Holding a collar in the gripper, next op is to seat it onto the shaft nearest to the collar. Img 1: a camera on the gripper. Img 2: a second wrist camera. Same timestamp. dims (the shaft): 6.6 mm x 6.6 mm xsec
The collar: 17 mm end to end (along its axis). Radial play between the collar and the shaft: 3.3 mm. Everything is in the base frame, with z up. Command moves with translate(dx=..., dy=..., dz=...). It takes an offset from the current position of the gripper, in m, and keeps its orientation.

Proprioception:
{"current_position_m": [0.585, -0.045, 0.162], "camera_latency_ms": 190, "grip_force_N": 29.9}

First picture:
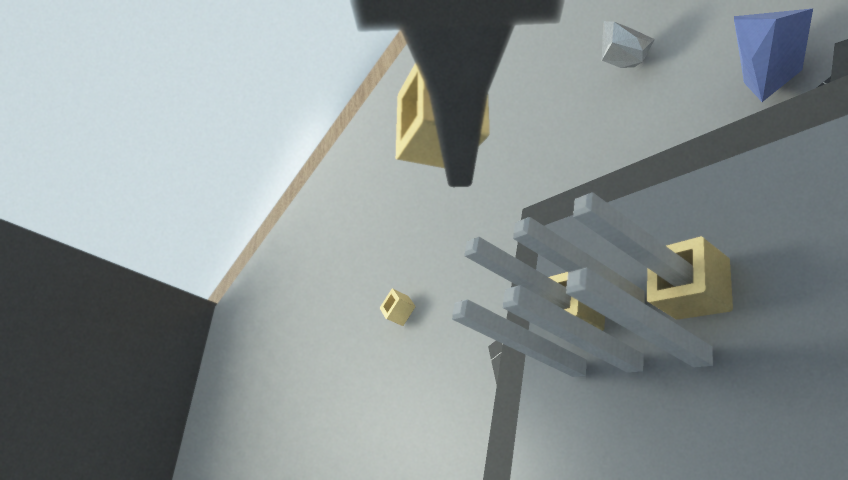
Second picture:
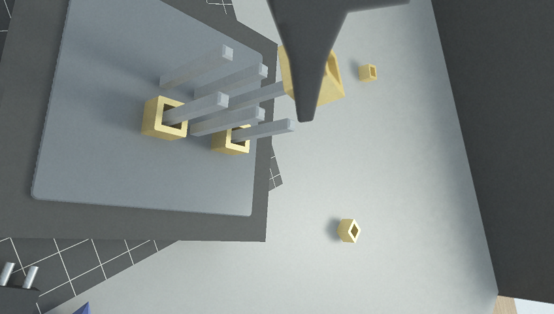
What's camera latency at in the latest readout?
190 ms
